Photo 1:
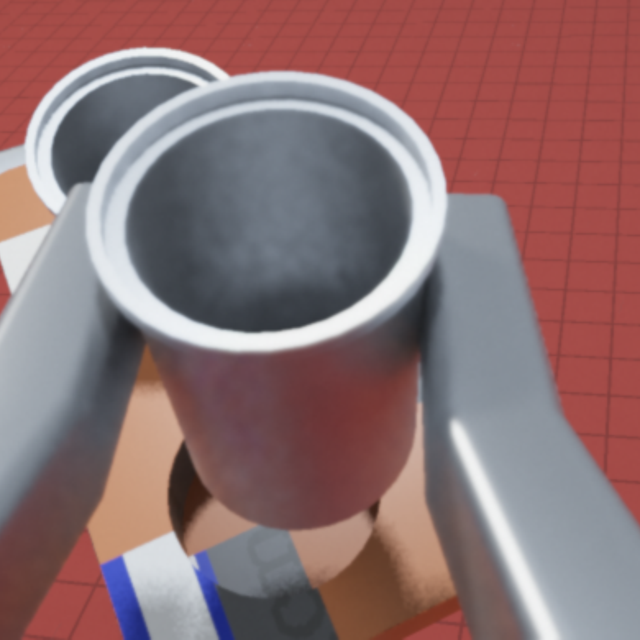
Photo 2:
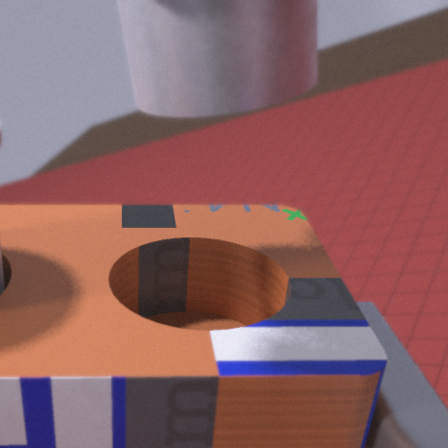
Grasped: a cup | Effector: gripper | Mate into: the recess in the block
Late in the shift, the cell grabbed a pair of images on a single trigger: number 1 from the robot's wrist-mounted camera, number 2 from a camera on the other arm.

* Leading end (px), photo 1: (303, 420)
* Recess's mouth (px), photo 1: (275, 485)
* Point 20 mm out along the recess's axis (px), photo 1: (264, 437)
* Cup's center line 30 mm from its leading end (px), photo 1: (277, 253)
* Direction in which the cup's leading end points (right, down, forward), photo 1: [0.00, 0.65, 0.76]
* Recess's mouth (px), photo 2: (198, 278)
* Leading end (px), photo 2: (224, 89)
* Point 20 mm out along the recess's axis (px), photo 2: (207, 151)
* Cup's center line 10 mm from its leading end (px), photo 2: (217, 10)
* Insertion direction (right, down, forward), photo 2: [-0.01, 0.86, 0.51]
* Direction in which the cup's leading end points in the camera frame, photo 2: [0.16, 0.86, 0.49]
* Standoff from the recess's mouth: 27.2 mm
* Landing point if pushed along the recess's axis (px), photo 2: (210, 265)
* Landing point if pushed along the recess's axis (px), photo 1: (311, 488)
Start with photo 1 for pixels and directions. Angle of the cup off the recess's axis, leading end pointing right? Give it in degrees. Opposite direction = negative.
+1
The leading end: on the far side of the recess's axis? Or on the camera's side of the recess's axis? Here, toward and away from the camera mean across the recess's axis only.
Camera's side
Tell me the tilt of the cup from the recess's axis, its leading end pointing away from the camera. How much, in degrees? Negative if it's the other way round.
-10
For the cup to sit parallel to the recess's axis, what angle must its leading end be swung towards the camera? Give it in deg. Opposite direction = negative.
-10
